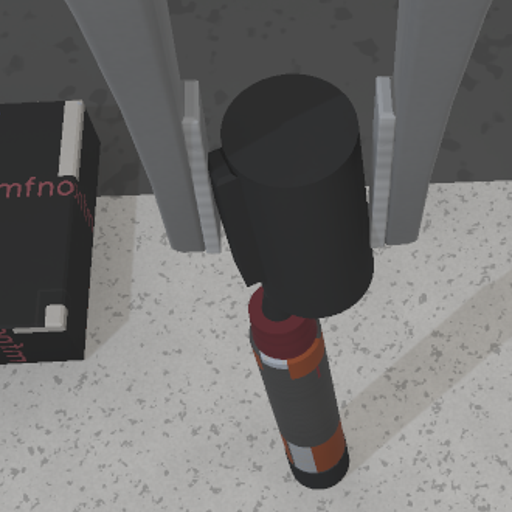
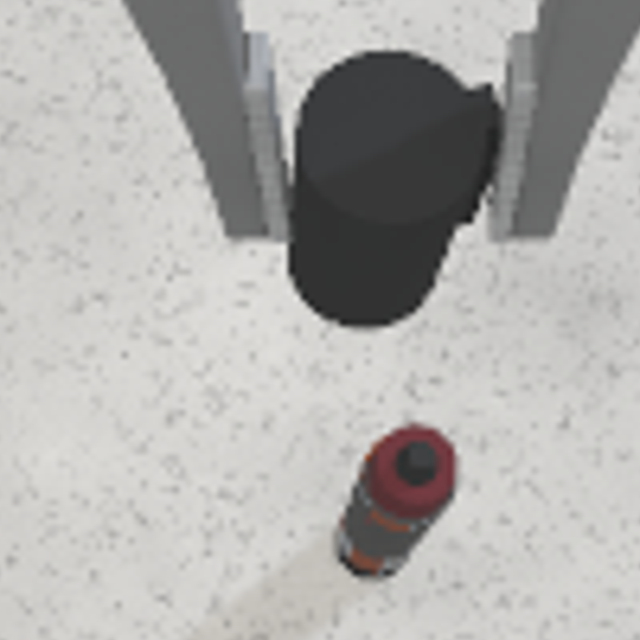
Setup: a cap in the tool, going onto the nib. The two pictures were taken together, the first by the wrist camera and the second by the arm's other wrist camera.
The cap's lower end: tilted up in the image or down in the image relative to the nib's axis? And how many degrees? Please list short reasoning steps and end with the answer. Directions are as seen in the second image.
Lower end at [363, 256]
30 mm back along its center line: [389, 139]
If it were straight, that would be at [389, 139]
The difference has a component of 0.0 px up in the image
At about 11.41 px/mm, that's 0.0 / 11.41 = 0.0 mm
Its tail end leans asin(0.0 / 30) = 0° that way
Final answer: 0°
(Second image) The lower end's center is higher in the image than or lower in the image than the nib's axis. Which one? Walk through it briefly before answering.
Lower end at [363, 256], nib at [422, 454]
Gap along the axis ≈ 30.0 mm
Pushed straight on, it lands at [345, 337]
Its miss has a component of 116.3 px up in the image
Scale that way ≈ 8.3 px/mm
Offset = 116.3 / 8.3 = 14.0 mm
Final answer: Higher
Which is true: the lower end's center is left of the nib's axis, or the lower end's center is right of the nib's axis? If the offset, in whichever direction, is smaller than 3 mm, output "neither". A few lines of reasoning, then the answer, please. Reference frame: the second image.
Lower end at [363, 256], nib at [422, 454]
Gap along the axis ≈ 30.0 mm
Pushed straight on, it lands at [345, 337]
Its miss has a component of 76.8 px left
Scale that way ≈ 8.52 px/mm
Offset = 76.8 / 8.52 = 9.0 mm
Final answer: Left
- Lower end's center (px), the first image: [316, 268]
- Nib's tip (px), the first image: [274, 290]
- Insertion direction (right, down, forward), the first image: [0.00, 0.43, 0.90]
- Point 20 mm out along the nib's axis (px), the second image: [443, 418]
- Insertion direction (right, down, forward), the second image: [-0.09, 0.13, 0.99]
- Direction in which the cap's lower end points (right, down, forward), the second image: [-0.09, 0.13, 0.99]
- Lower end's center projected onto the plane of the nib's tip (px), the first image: [335, 365]
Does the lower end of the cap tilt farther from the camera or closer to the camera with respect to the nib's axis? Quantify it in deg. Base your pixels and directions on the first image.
0°
